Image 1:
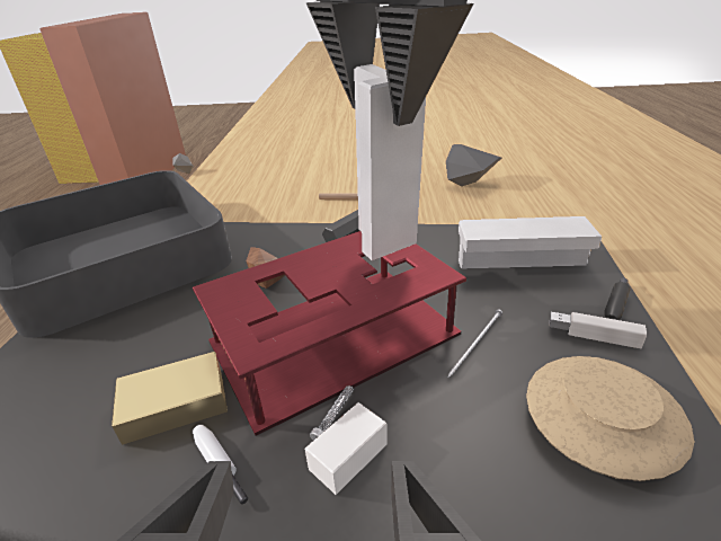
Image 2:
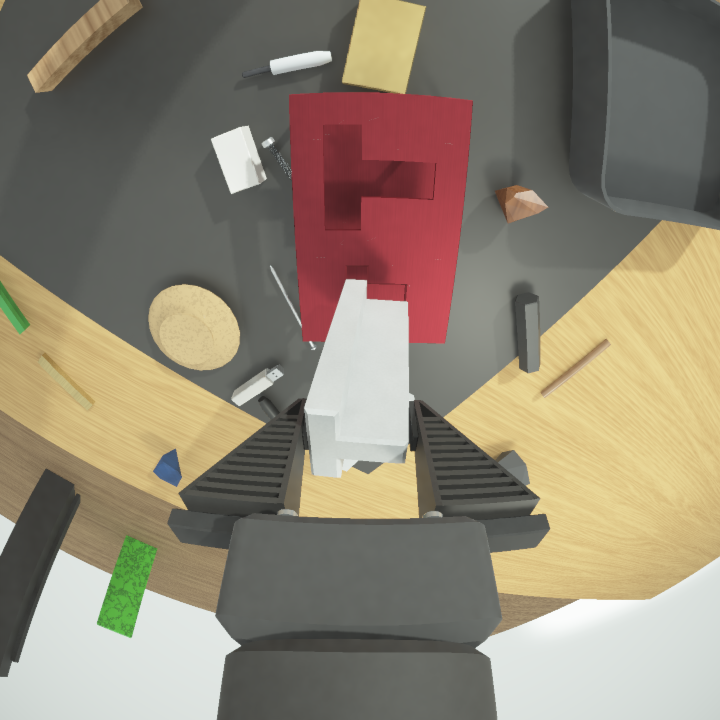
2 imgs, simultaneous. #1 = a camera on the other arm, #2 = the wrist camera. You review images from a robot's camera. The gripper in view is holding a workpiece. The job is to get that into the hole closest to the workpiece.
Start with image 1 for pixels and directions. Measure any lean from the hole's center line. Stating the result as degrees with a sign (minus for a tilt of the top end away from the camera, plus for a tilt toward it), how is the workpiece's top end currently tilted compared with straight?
+5°

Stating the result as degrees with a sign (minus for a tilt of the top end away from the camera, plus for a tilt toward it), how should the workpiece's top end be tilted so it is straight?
-5°

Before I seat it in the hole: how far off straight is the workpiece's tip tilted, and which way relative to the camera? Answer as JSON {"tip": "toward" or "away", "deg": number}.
{"tip": "away", "deg": 5}

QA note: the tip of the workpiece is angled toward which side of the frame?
Left

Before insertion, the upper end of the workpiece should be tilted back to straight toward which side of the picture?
Left
